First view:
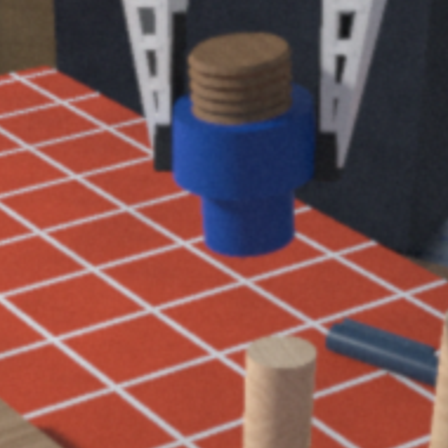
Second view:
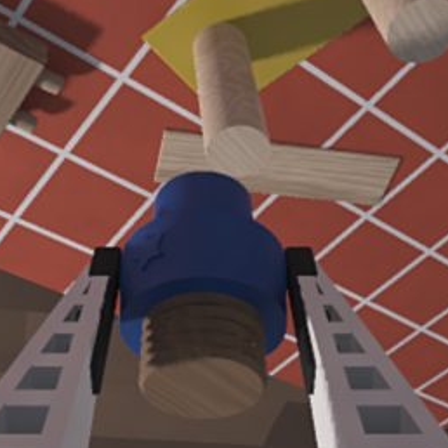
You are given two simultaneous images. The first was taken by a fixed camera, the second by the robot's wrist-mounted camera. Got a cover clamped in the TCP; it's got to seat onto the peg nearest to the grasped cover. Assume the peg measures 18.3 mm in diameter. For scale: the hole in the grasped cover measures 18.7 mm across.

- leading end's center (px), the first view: [249, 237]
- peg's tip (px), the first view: [281, 351]
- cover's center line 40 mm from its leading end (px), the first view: [241, 83]
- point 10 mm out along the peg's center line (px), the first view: [283, 316]
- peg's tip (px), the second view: [238, 152]
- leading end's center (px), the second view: [203, 205]
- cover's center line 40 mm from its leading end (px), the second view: [203, 352]
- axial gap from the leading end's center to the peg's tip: 27.6 mm
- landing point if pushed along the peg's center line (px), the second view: [196, 136]
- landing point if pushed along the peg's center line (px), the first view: [246, 334]
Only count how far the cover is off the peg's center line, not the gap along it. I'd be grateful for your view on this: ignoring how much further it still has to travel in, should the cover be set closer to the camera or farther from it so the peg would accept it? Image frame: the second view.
farther
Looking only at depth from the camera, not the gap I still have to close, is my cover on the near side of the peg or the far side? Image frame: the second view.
It's on the near side.
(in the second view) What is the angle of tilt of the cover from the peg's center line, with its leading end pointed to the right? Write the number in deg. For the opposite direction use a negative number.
+4
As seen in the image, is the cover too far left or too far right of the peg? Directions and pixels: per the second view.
Too far left
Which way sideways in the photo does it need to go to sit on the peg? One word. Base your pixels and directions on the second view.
right
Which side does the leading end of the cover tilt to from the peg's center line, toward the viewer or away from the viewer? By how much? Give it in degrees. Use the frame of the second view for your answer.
toward, 3 deg
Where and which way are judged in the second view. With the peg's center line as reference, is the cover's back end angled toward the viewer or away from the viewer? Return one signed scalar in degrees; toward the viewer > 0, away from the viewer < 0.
-3
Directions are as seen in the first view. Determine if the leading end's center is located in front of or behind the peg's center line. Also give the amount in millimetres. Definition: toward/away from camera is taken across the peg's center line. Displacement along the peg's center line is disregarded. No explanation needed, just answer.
behind, 9.3 mm
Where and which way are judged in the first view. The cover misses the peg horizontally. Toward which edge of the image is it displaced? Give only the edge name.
left
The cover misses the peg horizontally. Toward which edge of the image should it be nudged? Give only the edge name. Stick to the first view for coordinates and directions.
right
